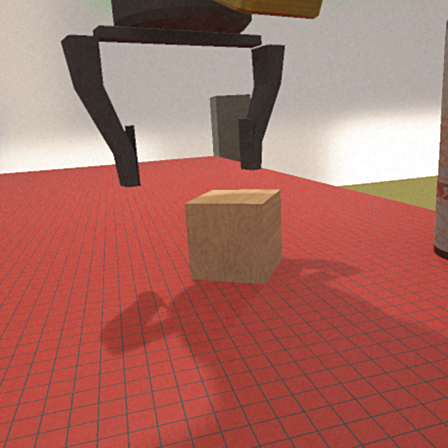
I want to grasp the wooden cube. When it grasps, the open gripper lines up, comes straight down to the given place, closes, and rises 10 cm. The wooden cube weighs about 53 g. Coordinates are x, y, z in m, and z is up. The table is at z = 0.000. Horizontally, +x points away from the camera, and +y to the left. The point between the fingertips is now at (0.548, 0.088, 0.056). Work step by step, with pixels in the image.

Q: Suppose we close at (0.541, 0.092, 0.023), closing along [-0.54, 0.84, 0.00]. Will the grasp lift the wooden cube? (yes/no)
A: Open fingertips: (132, 245) and (242, 221)
Their height above the table: 0.023 m
Way in: a finger hits the wooden cube at (243, 190).
Answer: no
